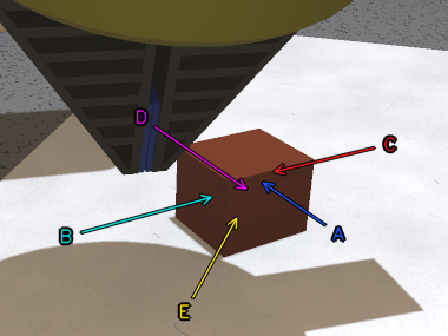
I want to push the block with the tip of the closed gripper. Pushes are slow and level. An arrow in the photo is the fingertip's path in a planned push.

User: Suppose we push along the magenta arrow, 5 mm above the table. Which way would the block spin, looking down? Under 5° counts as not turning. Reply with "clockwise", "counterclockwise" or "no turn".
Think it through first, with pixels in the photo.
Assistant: The push goes from (154, 126) to (245, 188).
In the photo, it goes mostly right.
The center of mass is at (242, 189). Projected to the push's height, it's at (241, 206).
The push's line passes above the center of mass.
Pushing right, above the center of mass, turns it clockwise.
Answer: clockwise
